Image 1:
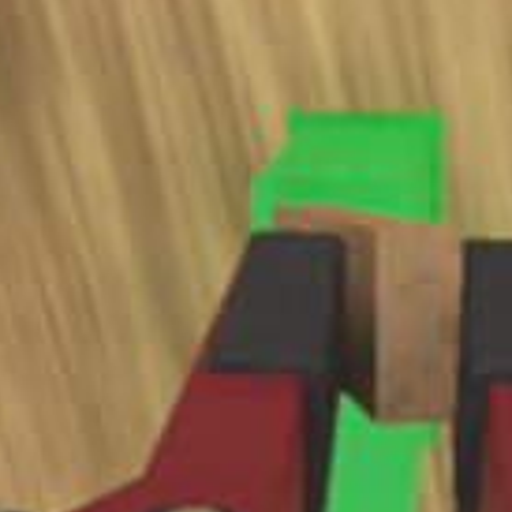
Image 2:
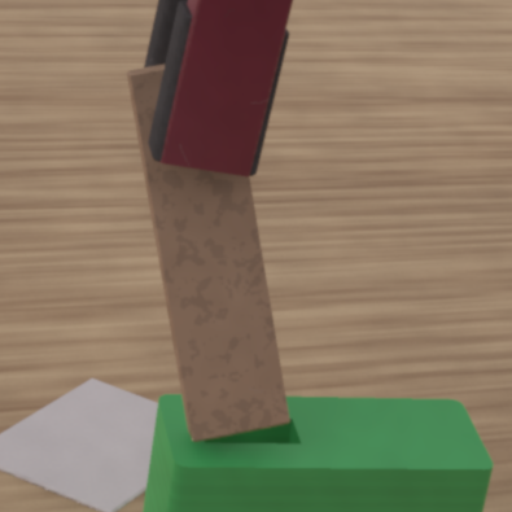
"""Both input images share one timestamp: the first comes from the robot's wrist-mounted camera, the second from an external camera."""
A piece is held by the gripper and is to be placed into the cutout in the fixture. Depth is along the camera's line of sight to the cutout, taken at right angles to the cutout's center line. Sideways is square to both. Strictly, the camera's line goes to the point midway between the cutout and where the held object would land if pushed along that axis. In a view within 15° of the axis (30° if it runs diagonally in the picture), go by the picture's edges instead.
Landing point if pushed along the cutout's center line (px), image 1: [303, 256]
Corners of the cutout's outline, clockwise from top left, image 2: [197, 417], [292, 418], [301, 443], [204, 442]

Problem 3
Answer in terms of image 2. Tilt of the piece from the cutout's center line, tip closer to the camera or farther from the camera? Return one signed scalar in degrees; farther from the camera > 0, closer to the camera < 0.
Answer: -16.4
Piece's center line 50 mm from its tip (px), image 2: [198, 189]
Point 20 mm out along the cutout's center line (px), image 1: [311, 321]

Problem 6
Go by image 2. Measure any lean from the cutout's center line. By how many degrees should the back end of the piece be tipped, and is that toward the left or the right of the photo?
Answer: 18.2°, toward the right.

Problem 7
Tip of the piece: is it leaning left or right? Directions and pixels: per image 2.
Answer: Right.
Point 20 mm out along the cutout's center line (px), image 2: [262, 348]
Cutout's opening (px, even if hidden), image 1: [331, 277]
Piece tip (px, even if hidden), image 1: [299, 263]

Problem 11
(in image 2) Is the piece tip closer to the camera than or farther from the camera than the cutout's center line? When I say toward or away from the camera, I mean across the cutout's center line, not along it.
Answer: Closer

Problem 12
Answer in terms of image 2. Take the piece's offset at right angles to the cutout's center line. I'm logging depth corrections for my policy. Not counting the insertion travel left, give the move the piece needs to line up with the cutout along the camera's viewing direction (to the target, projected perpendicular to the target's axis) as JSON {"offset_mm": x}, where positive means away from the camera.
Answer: {"offset_mm": 5.6}
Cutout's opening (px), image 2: [249, 430]
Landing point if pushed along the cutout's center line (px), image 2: [236, 443]
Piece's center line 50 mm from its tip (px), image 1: [365, 298]
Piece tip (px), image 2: [238, 428]

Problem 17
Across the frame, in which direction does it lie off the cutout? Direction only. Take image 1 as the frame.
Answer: left

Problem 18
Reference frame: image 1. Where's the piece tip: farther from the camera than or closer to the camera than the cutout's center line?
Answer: Closer

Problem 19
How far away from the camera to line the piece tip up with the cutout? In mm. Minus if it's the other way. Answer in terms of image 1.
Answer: 1.1
